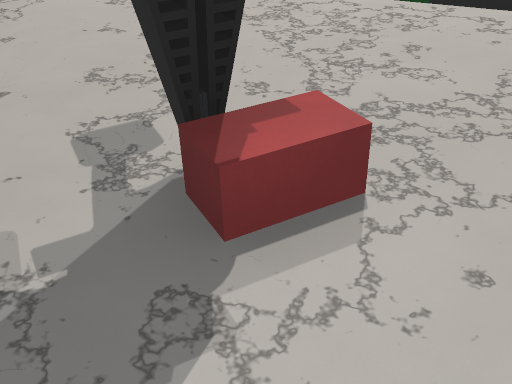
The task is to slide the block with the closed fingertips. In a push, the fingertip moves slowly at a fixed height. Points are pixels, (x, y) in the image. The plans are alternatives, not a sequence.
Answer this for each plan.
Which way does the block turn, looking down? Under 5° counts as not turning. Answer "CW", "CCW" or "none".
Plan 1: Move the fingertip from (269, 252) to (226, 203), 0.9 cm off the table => CW
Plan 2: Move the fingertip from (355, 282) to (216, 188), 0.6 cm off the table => CW
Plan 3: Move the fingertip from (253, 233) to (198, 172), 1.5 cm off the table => CW
